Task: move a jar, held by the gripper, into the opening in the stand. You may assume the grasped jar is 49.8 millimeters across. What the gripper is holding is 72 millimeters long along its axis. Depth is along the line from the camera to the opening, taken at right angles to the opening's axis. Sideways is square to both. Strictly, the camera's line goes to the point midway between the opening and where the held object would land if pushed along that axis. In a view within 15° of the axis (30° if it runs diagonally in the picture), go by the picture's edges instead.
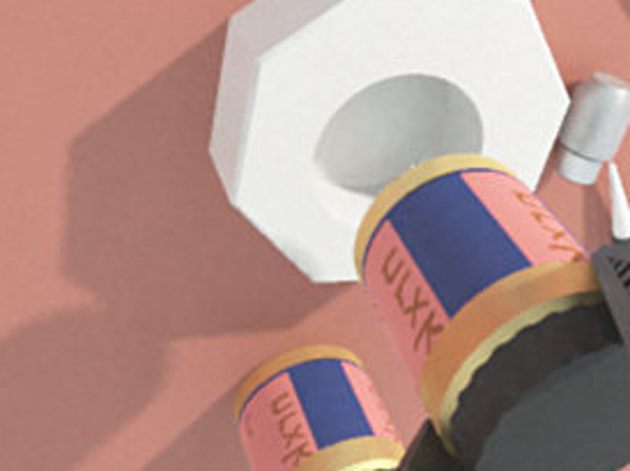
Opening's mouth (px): (402, 157)
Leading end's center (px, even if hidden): (442, 232)
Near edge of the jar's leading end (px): (400, 177)
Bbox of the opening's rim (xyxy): [312, 74, 483, 232]
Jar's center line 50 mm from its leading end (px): (530, 359)
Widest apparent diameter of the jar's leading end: 172 px
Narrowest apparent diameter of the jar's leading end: 128 px
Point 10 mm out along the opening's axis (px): (416, 175)
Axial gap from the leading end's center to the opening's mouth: 29 mm
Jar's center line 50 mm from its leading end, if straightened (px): (536, 361)
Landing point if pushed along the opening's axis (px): (401, 176)
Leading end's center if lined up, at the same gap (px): (444, 213)
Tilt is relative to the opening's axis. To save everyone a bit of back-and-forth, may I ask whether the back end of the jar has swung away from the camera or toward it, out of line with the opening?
Toward
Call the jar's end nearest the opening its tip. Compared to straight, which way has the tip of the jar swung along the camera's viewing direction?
Away from the camera
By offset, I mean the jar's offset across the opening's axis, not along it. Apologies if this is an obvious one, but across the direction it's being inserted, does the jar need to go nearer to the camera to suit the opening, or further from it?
nearer
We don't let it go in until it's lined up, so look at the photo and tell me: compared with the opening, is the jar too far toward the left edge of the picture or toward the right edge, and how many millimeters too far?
Toward the left edge, 3 mm
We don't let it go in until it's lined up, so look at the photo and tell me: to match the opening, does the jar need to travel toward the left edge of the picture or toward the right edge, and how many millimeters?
Toward the right edge, 3 mm
